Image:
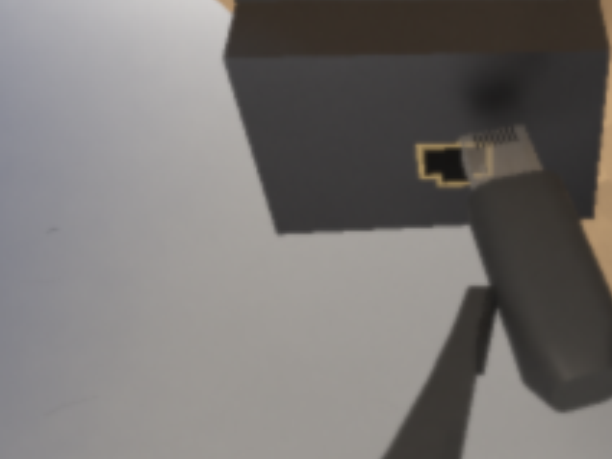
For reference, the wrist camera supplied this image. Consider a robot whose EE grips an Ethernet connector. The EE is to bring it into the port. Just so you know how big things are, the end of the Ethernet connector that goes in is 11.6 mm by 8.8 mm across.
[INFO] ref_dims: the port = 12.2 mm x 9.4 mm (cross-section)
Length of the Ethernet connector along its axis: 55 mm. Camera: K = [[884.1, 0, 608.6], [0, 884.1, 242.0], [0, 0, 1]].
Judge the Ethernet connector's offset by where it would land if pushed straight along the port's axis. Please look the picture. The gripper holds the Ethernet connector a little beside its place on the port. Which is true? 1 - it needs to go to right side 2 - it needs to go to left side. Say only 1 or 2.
2

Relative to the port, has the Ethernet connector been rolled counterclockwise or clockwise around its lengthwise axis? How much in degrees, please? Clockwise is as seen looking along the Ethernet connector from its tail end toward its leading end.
Counterclockwise, 1°

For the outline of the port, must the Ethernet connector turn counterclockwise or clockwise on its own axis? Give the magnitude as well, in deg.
Clockwise, 1°

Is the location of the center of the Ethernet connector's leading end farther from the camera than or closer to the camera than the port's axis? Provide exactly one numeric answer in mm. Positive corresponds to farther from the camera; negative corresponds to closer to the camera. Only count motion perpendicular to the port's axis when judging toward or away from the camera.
-10.9

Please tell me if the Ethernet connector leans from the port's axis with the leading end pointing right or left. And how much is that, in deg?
Left, 12°

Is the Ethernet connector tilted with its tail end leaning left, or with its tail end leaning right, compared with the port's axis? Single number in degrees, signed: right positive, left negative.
12
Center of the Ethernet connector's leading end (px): (492, 143)
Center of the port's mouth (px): (455, 161)
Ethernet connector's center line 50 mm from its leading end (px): (578, 365)
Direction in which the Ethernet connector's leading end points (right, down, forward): [-0.33, -0.73, 0.60]
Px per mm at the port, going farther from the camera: 3.7
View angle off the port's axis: 44°
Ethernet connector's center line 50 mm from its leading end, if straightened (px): (510, 377)
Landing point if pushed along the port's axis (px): (490, 117)
